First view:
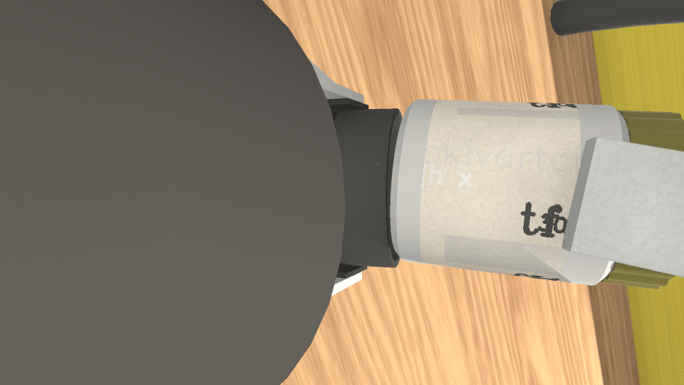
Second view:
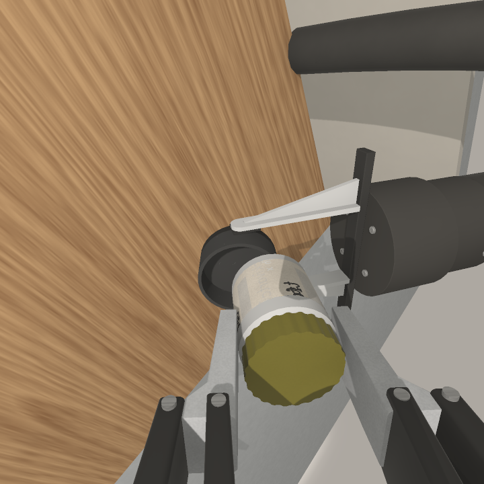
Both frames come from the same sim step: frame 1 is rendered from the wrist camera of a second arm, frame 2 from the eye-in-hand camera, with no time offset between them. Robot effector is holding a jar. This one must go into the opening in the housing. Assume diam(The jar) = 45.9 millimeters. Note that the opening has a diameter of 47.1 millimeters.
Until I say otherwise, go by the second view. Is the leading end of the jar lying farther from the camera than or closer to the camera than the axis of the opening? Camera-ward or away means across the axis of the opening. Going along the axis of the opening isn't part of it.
farther

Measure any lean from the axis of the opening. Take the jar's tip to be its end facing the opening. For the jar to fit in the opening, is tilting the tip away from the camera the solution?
No

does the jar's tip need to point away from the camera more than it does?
no

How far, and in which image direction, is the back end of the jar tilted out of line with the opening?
3° to the right

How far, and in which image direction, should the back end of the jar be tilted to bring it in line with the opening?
3° to the left
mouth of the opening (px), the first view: (397,188)
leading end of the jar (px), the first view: (405,180)
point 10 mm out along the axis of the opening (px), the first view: (429,188)
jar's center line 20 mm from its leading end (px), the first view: (477,185)
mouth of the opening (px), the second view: (239,279)
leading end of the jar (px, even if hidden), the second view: (269,285)
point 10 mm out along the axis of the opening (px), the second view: (240,290)
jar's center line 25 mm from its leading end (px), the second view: (277,312)
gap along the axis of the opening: 4.5 mm
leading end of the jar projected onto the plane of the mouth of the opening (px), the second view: (268,281)
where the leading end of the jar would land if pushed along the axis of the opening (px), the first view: (390,179)
